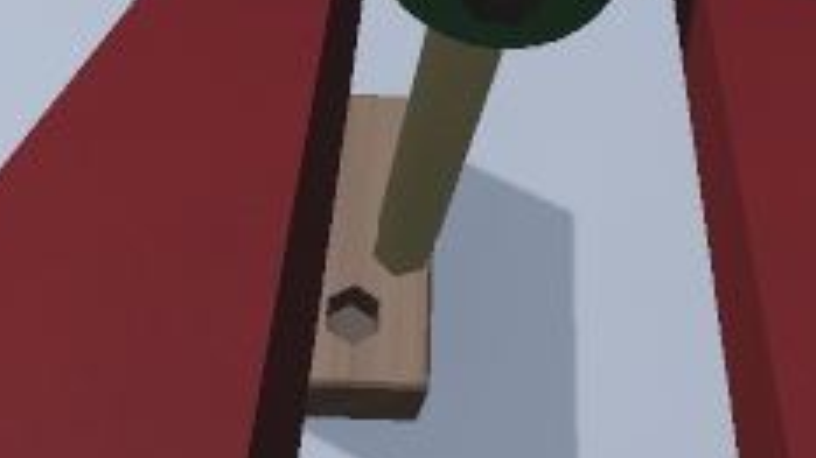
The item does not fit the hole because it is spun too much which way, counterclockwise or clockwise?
clockwise
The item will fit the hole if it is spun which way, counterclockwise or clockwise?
counterclockwise
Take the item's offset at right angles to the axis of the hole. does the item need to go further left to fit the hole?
yes
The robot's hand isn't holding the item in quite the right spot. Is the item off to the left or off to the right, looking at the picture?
It's off to the right.
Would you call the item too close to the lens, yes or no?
No
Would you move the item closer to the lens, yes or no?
Yes
